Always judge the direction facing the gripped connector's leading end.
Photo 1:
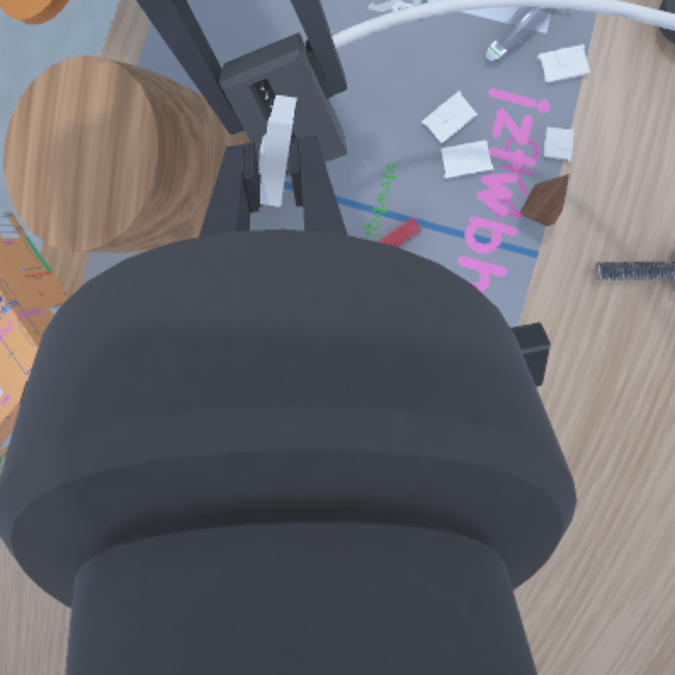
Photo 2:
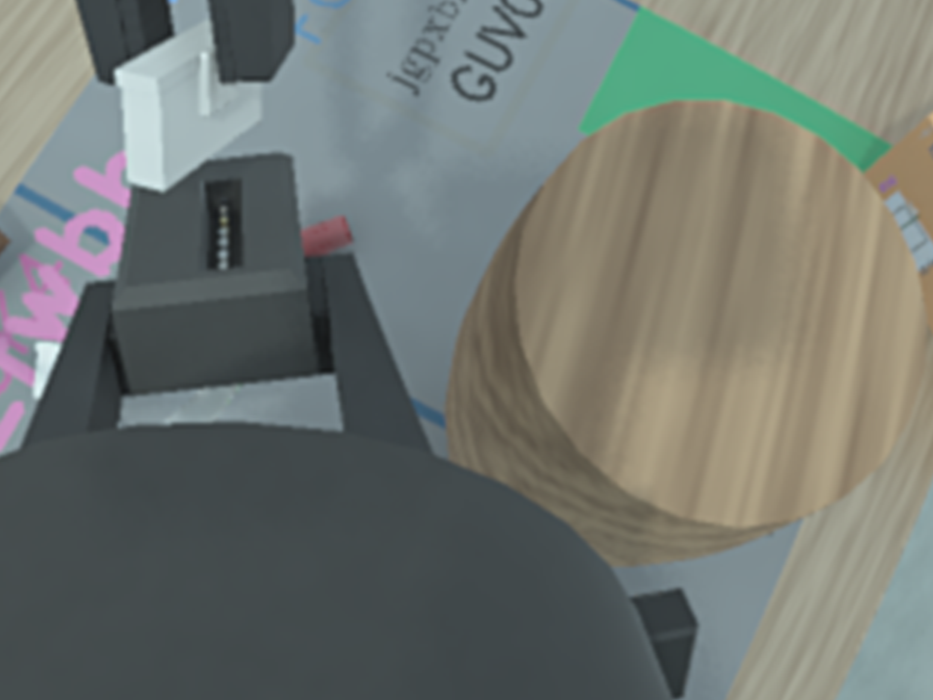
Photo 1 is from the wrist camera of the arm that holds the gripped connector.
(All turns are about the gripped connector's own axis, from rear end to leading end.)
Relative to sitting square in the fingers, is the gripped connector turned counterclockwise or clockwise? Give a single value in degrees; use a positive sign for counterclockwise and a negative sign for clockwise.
14.6
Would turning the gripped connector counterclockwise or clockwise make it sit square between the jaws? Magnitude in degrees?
Clockwise, 14.6°
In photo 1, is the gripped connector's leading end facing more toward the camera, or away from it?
Away
